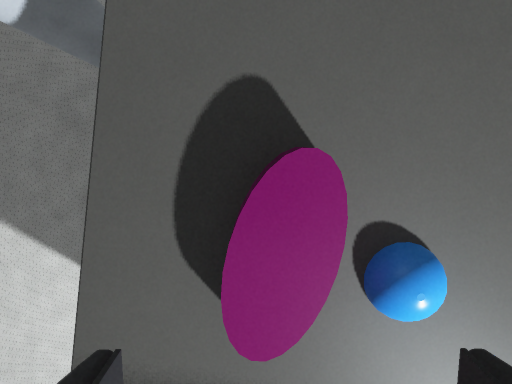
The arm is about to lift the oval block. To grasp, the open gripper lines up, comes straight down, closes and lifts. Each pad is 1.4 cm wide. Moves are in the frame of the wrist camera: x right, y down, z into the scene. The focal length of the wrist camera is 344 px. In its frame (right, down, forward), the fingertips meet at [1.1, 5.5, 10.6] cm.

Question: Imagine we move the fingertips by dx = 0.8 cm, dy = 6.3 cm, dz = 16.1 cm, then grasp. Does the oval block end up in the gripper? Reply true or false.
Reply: false

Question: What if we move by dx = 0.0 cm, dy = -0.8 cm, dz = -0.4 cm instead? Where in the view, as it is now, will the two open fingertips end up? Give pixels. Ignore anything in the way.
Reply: [118, 348] and [465, 347]

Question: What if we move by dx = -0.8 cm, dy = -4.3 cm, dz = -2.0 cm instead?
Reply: [61, 238] and [472, 237]
